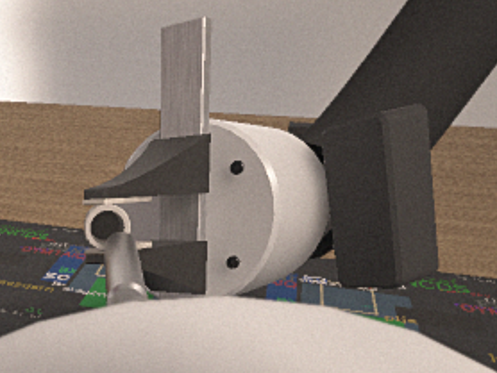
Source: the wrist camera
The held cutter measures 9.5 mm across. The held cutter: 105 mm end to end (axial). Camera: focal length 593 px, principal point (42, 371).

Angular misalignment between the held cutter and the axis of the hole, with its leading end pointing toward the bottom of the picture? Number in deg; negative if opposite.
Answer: -12

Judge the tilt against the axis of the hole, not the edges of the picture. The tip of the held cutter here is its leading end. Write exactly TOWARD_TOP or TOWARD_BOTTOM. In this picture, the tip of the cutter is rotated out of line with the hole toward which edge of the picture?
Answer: TOWARD_TOP

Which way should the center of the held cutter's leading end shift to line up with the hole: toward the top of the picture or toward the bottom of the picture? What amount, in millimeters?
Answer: Up, 5 mm

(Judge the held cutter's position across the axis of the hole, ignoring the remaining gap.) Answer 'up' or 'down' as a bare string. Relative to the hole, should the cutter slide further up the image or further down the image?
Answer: up

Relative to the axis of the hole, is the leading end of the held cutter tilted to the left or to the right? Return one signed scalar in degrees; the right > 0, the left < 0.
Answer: 1

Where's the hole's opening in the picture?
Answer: (107, 228)

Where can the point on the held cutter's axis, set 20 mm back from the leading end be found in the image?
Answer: (122, 267)

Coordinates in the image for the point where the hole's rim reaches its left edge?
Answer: (90, 228)

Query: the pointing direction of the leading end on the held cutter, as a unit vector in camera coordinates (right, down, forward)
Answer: [0.08, -0.46, 0.88]

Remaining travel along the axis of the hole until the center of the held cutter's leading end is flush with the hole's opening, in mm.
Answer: Hard to tell when looking along the axis: about 0 to 18 mm. A side view would help.

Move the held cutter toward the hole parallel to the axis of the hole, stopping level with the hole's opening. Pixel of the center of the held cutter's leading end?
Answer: (119, 246)

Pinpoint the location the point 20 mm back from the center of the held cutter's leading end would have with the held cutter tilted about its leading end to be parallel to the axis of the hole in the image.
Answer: (124, 252)

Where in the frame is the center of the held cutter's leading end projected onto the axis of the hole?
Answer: (107, 228)
